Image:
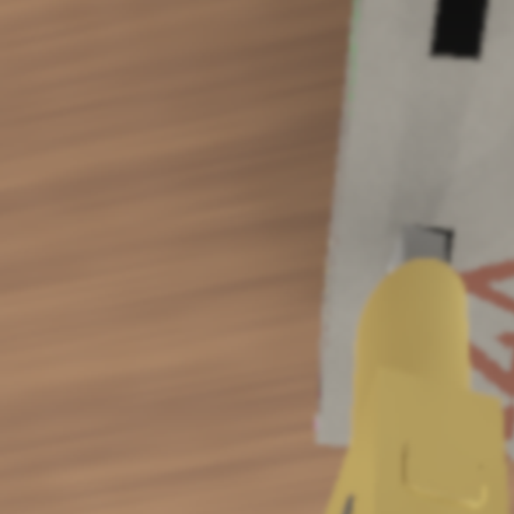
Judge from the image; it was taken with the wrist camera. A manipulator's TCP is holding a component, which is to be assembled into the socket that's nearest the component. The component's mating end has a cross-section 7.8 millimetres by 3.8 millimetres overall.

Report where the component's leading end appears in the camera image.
(411, 265)

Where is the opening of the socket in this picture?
(425, 267)

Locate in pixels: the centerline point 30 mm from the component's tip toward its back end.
(409, 466)

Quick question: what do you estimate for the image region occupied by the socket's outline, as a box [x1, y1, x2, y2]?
[395, 225, 455, 307]

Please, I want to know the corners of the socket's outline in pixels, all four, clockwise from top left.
(406, 225), (455, 229), (443, 307), (395, 303)

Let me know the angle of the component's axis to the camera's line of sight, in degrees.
30 degrees

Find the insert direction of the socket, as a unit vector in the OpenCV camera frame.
[0.05, -0.61, 0.79]

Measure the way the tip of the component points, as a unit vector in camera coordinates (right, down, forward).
[0.07, -0.56, 0.82]

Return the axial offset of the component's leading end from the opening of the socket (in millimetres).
2.6 mm

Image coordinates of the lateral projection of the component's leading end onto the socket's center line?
(425, 283)

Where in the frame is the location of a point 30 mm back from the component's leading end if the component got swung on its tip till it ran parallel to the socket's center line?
(416, 485)

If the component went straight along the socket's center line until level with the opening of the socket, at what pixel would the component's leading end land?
(410, 248)

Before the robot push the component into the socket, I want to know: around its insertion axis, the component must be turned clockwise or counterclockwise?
Counterclockwise

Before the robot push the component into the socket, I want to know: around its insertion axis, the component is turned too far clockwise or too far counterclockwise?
Too far clockwise

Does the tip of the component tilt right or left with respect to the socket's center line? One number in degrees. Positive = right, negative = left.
1

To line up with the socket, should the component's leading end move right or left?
Right

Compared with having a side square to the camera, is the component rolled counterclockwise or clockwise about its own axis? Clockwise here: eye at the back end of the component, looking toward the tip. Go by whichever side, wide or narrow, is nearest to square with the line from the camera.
Clockwise

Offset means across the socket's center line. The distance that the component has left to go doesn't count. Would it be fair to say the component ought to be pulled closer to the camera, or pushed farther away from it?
pushed

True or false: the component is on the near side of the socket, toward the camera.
True

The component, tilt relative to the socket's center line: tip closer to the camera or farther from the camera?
Farther

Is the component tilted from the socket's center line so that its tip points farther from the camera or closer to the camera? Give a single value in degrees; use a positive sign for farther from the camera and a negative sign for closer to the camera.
3
